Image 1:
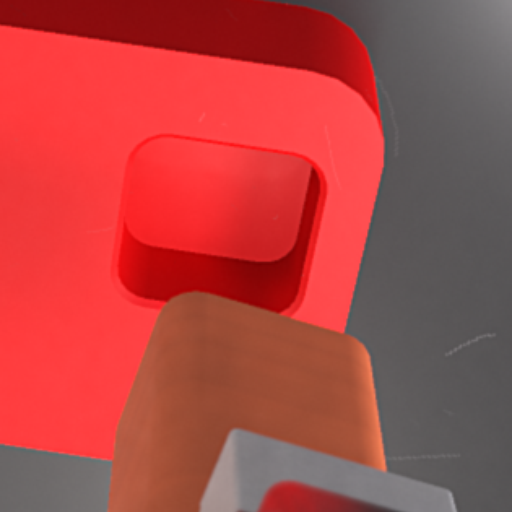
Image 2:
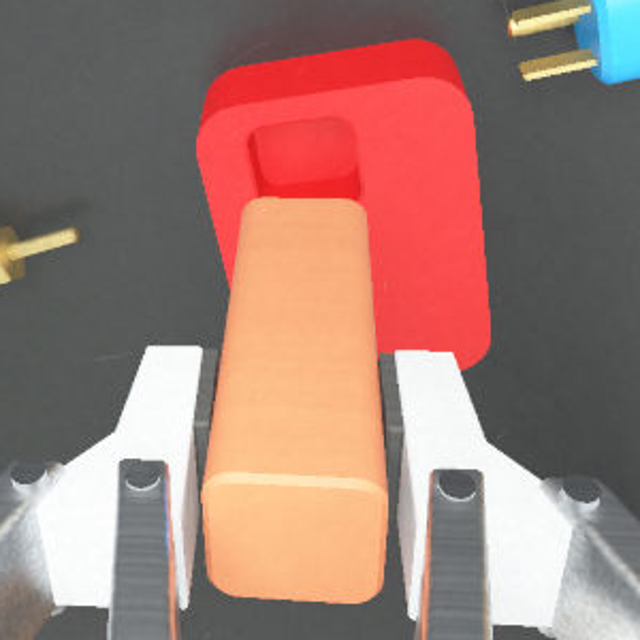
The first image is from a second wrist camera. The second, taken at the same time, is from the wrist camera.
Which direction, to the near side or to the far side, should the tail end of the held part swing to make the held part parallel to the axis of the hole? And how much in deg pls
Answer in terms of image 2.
far side, 0.8°

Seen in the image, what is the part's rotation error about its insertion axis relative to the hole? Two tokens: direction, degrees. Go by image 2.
clockwise 9.4

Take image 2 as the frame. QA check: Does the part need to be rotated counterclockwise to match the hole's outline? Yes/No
Yes

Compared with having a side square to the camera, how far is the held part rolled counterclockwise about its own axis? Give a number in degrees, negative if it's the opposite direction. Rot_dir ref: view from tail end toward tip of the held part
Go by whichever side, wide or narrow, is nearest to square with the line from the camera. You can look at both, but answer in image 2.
1.3

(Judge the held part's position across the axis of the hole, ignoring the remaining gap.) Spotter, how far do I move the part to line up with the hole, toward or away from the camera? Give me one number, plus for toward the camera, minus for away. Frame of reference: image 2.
-4 mm

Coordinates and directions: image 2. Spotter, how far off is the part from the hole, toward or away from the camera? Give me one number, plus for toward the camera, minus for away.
+4 mm
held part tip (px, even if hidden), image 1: (240, 397)
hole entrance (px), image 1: (216, 232)
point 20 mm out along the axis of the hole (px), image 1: (213, 311)
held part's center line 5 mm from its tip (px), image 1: (240, 422)
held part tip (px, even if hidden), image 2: (303, 248)
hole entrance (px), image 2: (304, 170)
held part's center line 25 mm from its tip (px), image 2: (301, 327)
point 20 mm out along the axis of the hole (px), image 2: (305, 215)
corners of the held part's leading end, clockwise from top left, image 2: (245, 198), (362, 200), (358, 295), (248, 292)
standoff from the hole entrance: 38 mm
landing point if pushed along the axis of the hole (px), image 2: (302, 157)
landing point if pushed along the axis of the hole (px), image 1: (243, 236)

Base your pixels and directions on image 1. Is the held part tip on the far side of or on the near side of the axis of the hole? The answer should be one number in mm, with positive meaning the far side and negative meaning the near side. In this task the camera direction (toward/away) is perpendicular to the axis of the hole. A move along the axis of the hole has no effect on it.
1

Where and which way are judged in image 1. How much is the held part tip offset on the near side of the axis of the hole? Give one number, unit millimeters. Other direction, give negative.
-1
